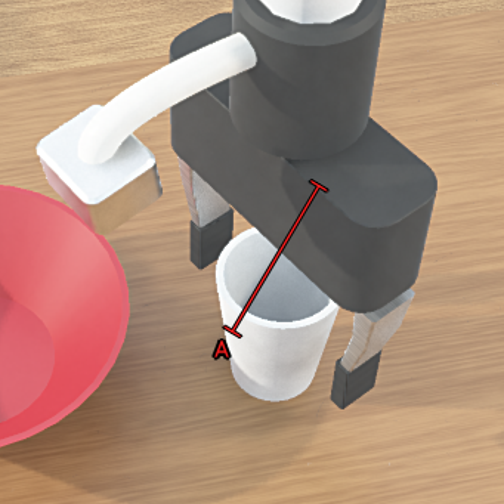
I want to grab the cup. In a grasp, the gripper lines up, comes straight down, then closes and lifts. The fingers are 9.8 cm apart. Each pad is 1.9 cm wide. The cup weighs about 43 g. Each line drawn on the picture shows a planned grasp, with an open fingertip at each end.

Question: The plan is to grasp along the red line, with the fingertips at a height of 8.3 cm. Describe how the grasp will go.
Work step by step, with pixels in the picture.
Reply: Open fingertips: [232, 331] and [318, 185]
Way in: clear.
Between the pads: nothing. They close 0.5 cm short of it.
Answer: The fingers miss it, and close on air.
